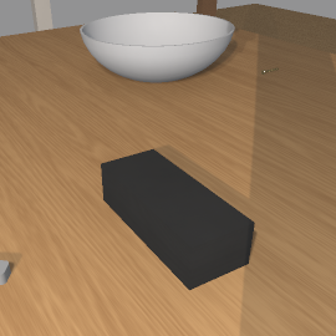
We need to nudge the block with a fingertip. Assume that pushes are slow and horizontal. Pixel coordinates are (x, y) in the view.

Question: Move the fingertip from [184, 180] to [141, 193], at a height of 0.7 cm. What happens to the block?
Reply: It slides, and turns counterclockwise by about 30° (seen from above).

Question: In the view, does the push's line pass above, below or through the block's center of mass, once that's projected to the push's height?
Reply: Above it

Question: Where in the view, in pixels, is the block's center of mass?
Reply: [168, 209]

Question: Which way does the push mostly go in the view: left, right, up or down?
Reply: left
